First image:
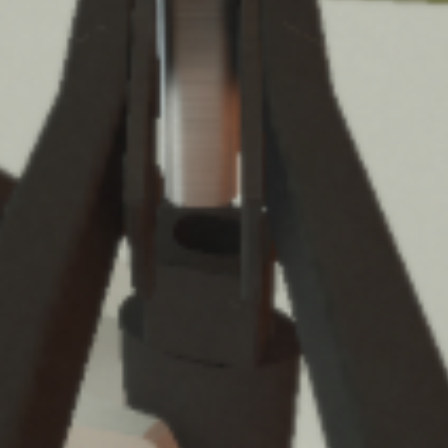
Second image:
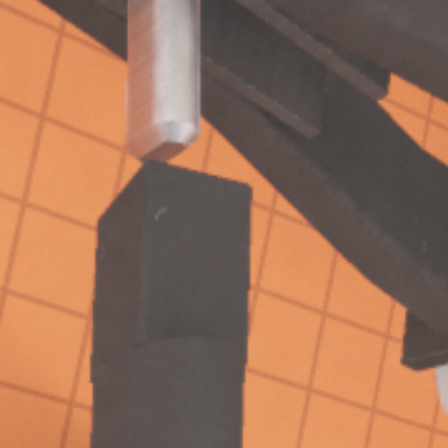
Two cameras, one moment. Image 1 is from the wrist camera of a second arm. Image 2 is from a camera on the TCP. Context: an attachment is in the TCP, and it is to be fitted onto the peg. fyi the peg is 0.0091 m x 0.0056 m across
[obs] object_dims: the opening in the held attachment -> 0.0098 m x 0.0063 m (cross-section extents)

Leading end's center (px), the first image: (211, 234)
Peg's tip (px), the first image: (201, 198)
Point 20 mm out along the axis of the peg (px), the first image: (203, 304)
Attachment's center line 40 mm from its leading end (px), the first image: (209, 413)
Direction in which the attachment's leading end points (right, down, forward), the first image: [0.02, -0.77, -0.63]
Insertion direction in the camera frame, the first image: [0.01, -0.80, -0.60]
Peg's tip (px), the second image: (162, 154)
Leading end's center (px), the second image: (171, 202)
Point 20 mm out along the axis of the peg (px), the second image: (160, 342)
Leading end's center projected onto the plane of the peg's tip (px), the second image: (171, 164)
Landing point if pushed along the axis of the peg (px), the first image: (211, 210)
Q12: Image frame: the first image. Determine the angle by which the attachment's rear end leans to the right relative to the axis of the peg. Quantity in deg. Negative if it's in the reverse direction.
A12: -1
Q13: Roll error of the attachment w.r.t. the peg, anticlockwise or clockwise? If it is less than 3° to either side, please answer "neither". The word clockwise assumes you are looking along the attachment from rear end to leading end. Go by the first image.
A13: Anticlockwise
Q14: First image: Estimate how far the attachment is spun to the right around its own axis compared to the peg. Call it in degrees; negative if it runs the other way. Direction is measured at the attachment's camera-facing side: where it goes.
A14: -13
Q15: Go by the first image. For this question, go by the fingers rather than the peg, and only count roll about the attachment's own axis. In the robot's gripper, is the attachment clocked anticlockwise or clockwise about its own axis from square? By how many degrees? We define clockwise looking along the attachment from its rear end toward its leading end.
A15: Clockwise, 26°
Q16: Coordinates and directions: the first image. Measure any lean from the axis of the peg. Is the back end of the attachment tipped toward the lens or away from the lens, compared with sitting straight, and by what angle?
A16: Away from the lens, 3°
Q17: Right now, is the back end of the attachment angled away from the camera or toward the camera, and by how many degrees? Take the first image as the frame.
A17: Away from the camera, 3 degrees
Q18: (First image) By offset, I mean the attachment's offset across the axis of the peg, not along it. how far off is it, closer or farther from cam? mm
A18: closer, 2 mm
